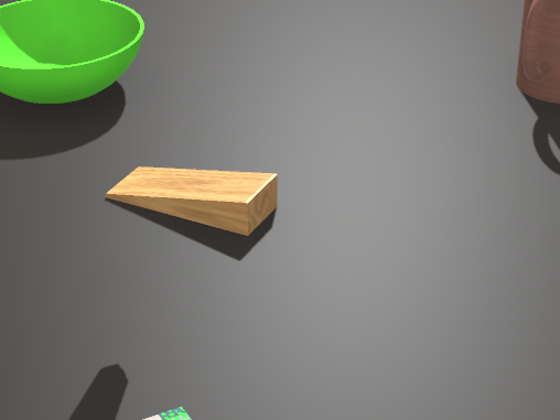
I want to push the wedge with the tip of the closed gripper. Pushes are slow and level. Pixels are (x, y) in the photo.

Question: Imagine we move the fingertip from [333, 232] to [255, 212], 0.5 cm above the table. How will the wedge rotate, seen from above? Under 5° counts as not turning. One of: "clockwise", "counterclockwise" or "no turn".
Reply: no turn
